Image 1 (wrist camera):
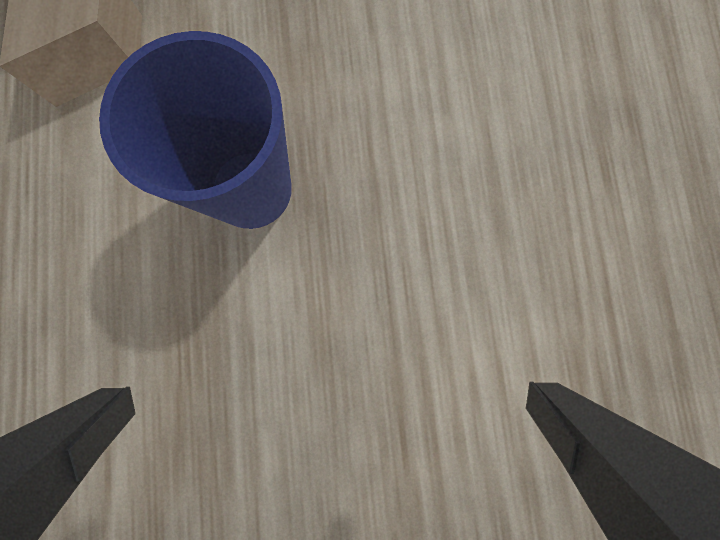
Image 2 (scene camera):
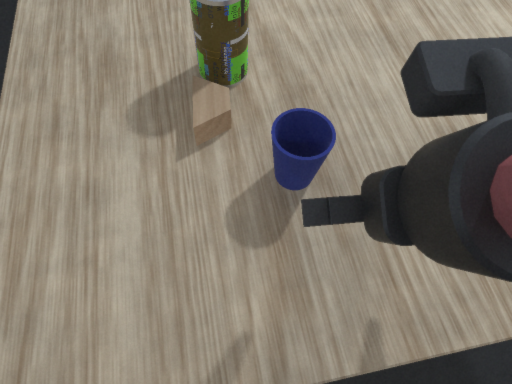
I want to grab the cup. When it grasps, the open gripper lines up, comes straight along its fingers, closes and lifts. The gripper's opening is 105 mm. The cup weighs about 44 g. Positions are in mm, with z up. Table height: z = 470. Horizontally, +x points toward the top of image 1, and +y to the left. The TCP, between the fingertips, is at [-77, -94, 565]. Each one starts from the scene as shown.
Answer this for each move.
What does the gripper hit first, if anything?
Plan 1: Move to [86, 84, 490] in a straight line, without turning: The cup
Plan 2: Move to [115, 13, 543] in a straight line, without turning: Nothing
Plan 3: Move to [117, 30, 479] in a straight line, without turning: The cup
